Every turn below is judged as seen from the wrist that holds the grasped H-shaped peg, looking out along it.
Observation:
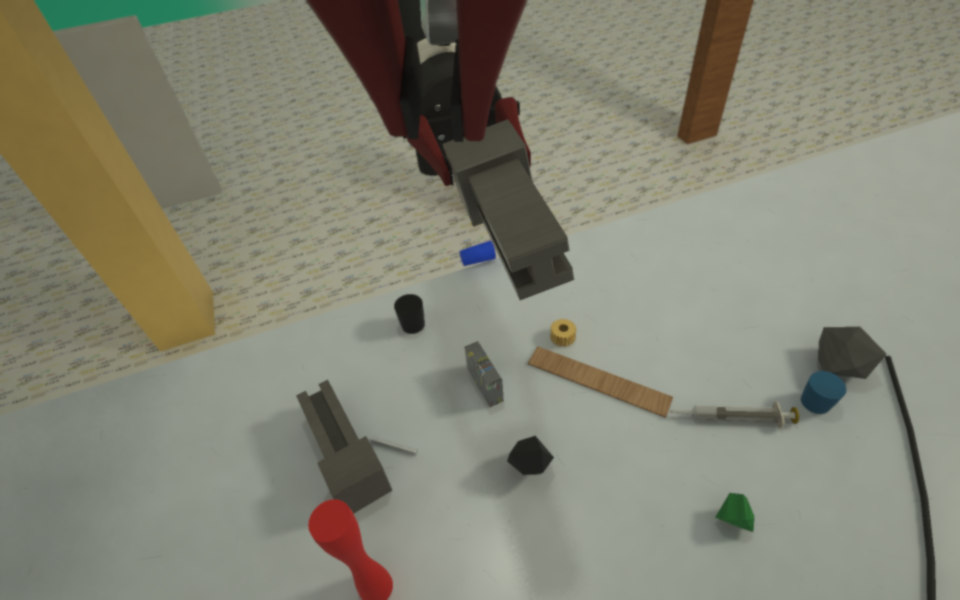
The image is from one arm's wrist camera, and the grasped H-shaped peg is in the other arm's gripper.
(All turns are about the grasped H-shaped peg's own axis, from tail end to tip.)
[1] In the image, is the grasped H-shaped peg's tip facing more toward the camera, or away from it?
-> toward

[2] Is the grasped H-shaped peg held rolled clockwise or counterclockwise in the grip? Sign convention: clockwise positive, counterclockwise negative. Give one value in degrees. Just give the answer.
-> 10
